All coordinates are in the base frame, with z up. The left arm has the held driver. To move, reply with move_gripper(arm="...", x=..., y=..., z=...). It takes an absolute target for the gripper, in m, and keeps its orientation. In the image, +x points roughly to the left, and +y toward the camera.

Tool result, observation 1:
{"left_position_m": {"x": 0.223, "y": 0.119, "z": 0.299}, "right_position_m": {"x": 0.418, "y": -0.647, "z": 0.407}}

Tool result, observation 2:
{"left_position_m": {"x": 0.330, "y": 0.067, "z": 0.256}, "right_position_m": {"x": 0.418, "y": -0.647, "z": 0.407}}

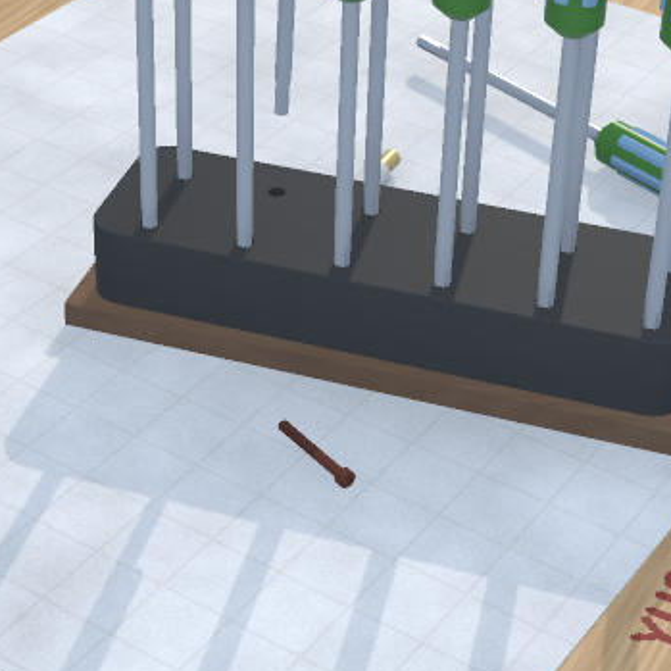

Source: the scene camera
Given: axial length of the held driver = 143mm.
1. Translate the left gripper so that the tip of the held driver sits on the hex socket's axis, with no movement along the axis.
move_gripper(arm="left", x=0.331, y=0.065, z=0.256)
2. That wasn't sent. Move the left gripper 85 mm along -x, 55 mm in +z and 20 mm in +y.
move_gripper(arm="left", x=0.245, y=0.087, z=0.311)
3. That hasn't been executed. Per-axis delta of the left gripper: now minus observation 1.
{"x": 0.107, "y": -0.052, "z": -0.043}
